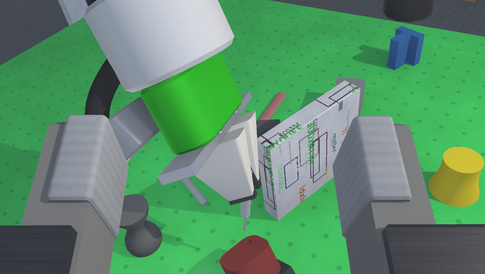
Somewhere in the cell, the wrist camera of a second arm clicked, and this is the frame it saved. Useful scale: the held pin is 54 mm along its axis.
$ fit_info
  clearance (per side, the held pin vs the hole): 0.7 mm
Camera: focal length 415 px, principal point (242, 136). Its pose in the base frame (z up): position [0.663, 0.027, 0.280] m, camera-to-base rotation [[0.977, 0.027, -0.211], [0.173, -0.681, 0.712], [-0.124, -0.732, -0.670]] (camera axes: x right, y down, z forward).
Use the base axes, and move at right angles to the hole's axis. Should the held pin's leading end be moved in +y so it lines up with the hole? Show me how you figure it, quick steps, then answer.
Move right ≈ 0.2 mm, along [0.83, 0.54, 0.16]
Move away from the camera ≈ -3.0 mm, along [-0.42, 0.78, -0.46]
y: 0.2 × 0.54 + -3.0 × 0.78 = -2.2 mm
=> no
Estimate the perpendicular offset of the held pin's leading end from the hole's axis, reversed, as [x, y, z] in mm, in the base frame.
[1.5, -2.2, 1.4]
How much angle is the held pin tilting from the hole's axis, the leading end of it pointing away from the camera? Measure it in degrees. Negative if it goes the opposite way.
18
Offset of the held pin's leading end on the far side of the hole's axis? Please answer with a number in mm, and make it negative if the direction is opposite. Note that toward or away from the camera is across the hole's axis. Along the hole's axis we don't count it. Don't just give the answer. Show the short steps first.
Leading end at (244, 232), hole at (249, 241)
Gap along the axis ≈ 6.7 mm
Pushed straight in, it lands at (248, 239)
Its miss has a component of 2.1 px away from the camera
Scale that way ≈ 0.69 px/mm
Offset = 2.1 / 0.69 = 3.0 mm
=> 3.0
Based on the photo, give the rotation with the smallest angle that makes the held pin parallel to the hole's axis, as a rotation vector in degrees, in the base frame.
[-4, -27, 8]
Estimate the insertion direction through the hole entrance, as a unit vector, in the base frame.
[0.37, -0.32, -0.87]
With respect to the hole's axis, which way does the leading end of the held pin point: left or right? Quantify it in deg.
23° left
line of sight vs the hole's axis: 61°
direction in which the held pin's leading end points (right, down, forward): [-0.03, 0.88, 0.48]
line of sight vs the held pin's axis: 49°
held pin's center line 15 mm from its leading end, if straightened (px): (235, 215)
